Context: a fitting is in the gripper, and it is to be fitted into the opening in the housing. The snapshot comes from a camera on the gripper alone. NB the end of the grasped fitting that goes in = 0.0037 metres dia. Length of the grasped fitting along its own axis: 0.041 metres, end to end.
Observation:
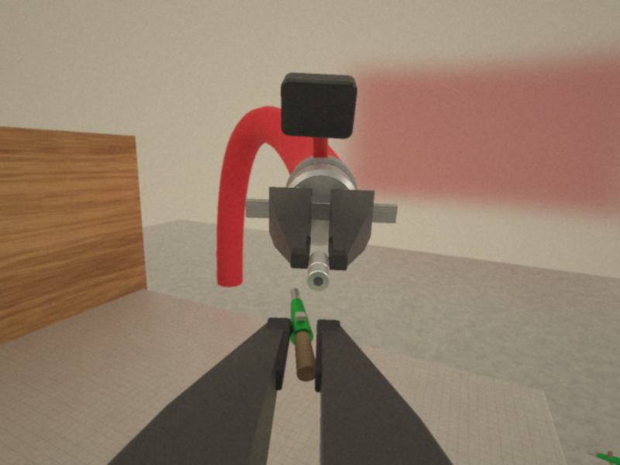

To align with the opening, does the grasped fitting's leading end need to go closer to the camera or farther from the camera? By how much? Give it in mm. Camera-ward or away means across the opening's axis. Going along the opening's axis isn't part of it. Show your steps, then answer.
Tip at (295, 291), opening at (318, 281)
Gap along the axis ≈ 0.6 mm
Pushed straight in, it lands at (295, 291)
Its miss has a component of 12.2 px farther from the camera
Scale that way ≈ 2.27 px/mm
Offset = 12.2 / 2.27 = 5.4 mm
So: Closer, 5.4 mm
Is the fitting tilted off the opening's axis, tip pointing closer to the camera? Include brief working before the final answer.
If it were straight, the fitting would be seen about 27° from end-on
It's seen about 36° from end-on
Its tail end leans 36 - 27 = 9° farther from the camera, so its tip points closer to the camera
So: Yes
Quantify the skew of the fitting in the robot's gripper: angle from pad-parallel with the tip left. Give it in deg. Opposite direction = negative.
+10
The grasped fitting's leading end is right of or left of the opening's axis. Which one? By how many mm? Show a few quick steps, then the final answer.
Tip at (295, 291), opening at (318, 281)
Gap along the axis ≈ 0.6 mm
Pushed straight in, it lands at (295, 291)
Its miss has a component of 21.8 px left
Scale that way ≈ 2.5 px/mm
Offset = 21.8 / 2.5 = 8.7 mm
So: Left, 8.7 mm
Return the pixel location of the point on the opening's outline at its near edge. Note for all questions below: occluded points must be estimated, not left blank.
(318, 276)
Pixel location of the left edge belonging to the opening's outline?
(312, 280)
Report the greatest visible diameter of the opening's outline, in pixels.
10 px
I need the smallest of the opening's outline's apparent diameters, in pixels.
10 px
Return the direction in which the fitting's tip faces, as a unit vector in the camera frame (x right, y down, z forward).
[-0.12, -0.44, 0.89]
